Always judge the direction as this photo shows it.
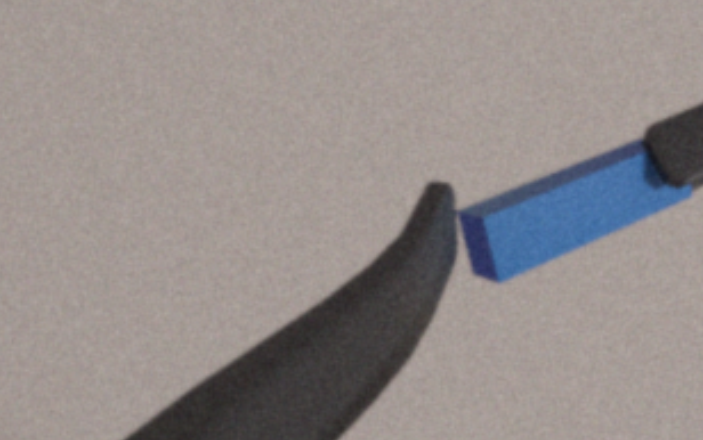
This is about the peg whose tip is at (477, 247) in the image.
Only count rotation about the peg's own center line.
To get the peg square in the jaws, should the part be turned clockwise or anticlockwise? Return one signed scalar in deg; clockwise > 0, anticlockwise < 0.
-29

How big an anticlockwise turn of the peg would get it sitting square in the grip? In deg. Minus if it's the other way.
29
